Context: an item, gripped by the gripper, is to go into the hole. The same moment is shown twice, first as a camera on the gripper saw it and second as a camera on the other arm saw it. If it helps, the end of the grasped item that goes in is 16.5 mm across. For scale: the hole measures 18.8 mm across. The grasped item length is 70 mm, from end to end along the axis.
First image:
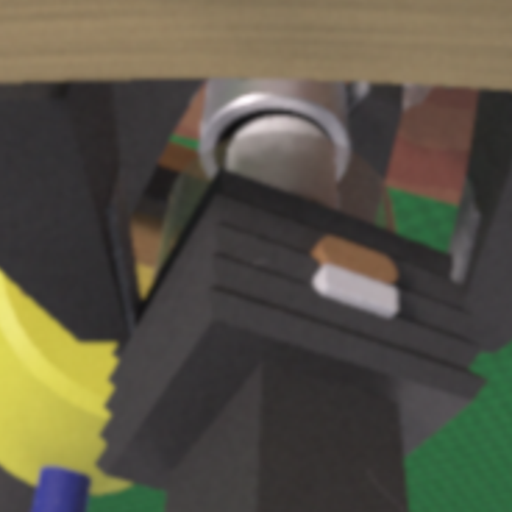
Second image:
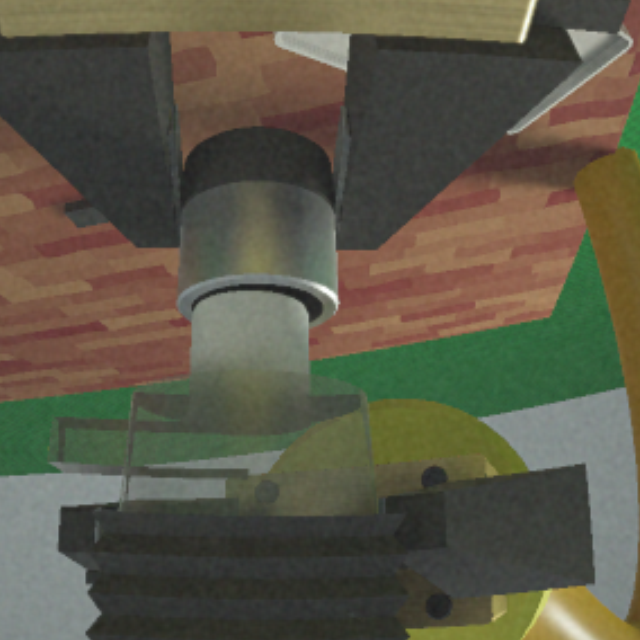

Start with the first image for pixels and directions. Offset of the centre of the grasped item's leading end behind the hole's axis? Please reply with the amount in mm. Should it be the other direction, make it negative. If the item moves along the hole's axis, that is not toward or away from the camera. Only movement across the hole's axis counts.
0

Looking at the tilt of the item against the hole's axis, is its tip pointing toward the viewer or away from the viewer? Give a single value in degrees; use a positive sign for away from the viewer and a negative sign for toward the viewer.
0

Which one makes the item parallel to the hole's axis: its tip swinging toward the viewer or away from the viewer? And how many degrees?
0°

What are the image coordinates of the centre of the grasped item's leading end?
(281, 156)

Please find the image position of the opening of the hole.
(274, 155)

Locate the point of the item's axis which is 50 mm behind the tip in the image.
(275, 439)

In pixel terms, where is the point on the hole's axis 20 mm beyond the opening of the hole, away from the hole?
(271, 250)

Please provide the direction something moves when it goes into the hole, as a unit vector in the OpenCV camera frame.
[0.04, -0.80, 0.60]

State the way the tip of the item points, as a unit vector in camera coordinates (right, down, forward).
[0.04, -0.80, 0.60]

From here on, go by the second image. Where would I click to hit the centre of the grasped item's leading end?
(250, 311)

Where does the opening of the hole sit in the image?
(257, 309)

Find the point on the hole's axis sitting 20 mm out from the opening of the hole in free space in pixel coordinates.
(256, 449)

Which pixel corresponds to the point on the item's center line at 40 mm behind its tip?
(247, 600)

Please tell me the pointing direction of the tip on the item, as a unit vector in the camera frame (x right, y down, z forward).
[0.02, -0.89, 0.46]

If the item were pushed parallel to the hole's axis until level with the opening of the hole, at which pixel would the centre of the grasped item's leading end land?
(250, 310)

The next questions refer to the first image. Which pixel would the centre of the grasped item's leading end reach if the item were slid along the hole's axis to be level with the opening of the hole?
(281, 156)
